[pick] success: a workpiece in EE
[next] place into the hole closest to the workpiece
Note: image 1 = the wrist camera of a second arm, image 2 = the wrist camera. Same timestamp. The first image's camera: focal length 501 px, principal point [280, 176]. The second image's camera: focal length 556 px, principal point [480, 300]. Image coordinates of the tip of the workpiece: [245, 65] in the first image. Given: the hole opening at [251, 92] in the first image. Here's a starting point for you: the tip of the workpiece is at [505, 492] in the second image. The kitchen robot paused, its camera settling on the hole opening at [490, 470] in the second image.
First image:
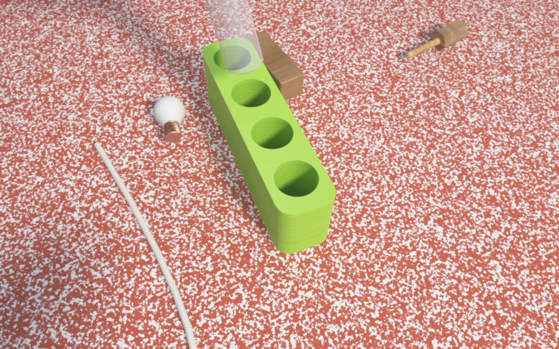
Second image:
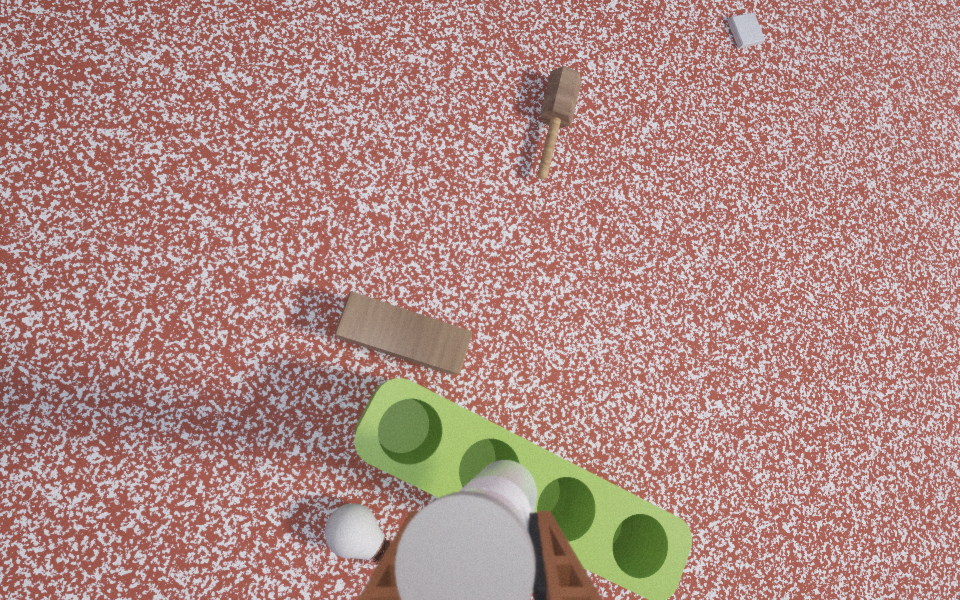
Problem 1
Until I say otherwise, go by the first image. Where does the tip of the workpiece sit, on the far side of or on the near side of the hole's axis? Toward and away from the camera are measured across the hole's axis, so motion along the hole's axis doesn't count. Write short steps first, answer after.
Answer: The first image: tip at [245, 65], hole at [251, 92]
The second image: tip at [505, 492], hole at [490, 470]
Let g be the gap along the axis, d the offset away from the first image's camera, and s the offset to the right in the first image
s ≈ -3.1 mm
In the first image it looks 17.1 mm out along the axis: 0.71 g + 0.7 d = 17.1
In the second image it looks 9.0 mm out along the axis: 0.27 g - 0.93 d + 0.25 s = 9.0
Solving: g = 26.8 mm, d = -2.7 mm
So: near side
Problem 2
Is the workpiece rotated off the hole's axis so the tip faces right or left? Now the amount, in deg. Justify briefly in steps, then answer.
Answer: Tip at [245, 65]
30 mm back along its center line: [232, 21]
If it were straight, that would be at [243, 26]
The difference has a component of 11.4 px left
At about 1.7 px/mm, that's 11.4 / 1.7 = 6.7 mm
Its rear end leans asin(6.7 / 30) = 13° that way, so its tip points right
So: 13° right
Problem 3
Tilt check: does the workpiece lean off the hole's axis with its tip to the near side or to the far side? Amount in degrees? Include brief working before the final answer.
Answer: If it were straight, the workpiece would be seen about 49° from end-on
It's seen about 64° from end-on
Its rear end leans 64 - 49 = 15° to the far side, so its tip points to the near side
So: 15° to the near side
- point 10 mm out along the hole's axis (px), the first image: [250, 82]
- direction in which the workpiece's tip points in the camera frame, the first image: [0.22, 0.75, 0.62]
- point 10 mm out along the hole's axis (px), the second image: [495, 474]
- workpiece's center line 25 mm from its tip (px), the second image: [499, 503]
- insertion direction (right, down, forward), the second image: [-0.21, 0.16, 0.96]
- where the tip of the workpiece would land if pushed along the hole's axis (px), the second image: [489, 481]
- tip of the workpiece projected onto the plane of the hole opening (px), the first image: [246, 96]
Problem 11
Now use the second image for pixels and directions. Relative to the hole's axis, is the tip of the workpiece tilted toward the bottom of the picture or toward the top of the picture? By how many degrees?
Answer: 1° down
